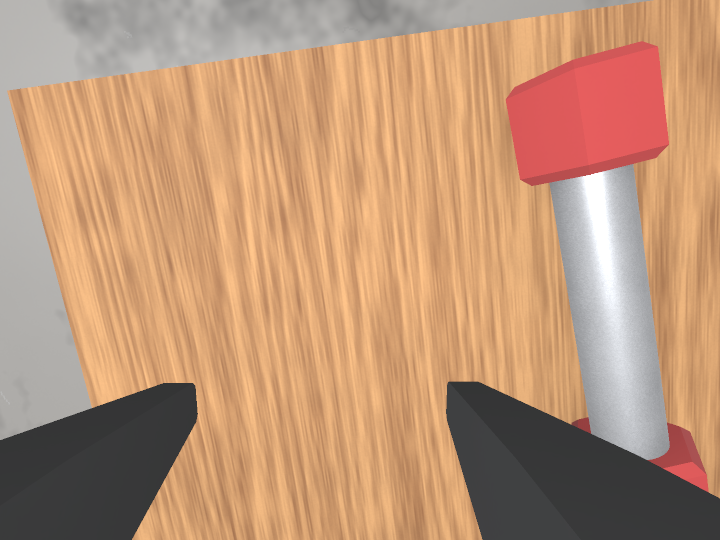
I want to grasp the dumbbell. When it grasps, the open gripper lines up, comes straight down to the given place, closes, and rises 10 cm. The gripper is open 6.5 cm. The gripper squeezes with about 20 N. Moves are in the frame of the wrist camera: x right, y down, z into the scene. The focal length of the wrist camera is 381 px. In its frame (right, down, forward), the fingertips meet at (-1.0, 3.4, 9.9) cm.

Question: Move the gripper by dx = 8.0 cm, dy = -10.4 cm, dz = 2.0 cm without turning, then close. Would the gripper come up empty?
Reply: Yes.

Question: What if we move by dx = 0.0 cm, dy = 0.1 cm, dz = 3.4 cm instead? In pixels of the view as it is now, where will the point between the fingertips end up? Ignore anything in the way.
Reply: (331, 368)

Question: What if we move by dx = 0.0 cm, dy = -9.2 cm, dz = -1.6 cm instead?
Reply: (314, 3)

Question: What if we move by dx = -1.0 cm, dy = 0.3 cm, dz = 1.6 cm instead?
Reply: (293, 390)

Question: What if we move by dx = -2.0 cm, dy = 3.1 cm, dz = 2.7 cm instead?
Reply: (270, 466)

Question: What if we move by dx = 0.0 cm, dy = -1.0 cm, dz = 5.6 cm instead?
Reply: (335, 328)

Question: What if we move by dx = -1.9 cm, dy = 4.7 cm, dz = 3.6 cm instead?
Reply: (278, 497)

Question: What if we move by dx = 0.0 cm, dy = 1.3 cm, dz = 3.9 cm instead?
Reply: (332, 397)
